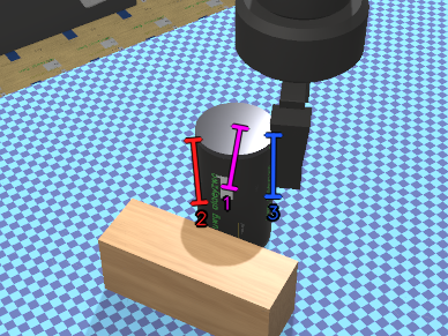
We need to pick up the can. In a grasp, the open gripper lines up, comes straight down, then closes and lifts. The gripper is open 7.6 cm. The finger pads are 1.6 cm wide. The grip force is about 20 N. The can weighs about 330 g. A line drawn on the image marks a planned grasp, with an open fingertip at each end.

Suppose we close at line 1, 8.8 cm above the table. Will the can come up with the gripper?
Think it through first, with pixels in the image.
Open fingertips: (229, 187) and (240, 127)
Way in: clear.
The fingers overlap it by 3.4 cm from their tips.
Width at the pads: 6.5 cm
Once gripped, the pads press on it head-on.
Weight: about 330 g
Center of mass: (234, 181), 0.0 cm horizontally from the middle of where it's gripped
The pads can hold that.
Answer: Yes
